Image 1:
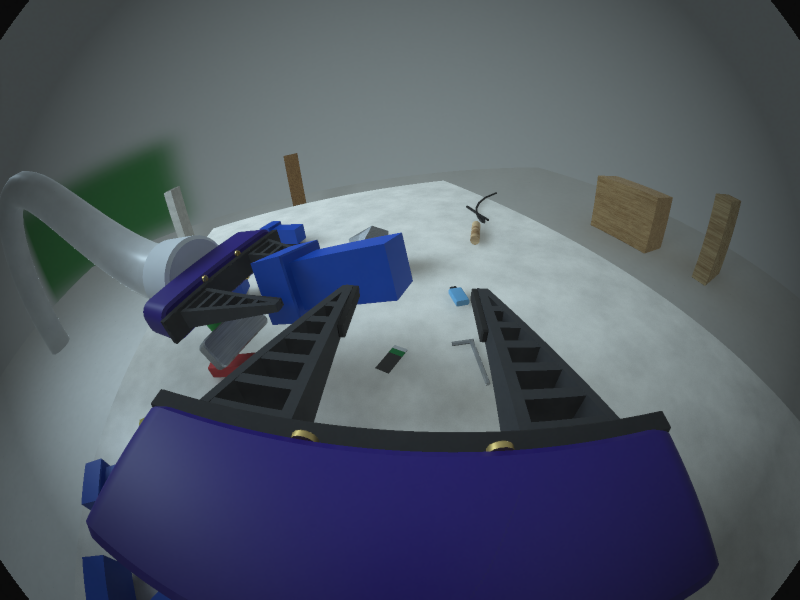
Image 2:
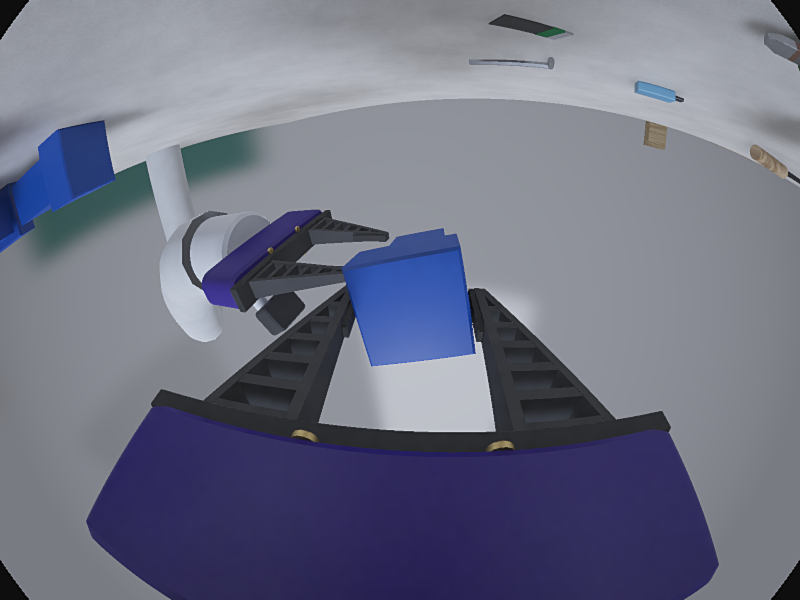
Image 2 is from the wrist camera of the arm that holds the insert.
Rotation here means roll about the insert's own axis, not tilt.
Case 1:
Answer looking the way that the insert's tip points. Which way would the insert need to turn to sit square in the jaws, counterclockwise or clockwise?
clockwise
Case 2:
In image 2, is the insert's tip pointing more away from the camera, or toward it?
away
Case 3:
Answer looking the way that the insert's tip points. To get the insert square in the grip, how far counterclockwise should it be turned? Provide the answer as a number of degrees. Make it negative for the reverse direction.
-12.6
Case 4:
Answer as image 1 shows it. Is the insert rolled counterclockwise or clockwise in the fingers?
clockwise
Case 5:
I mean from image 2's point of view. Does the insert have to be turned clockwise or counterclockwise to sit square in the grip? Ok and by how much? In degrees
12.6 deg clockwise
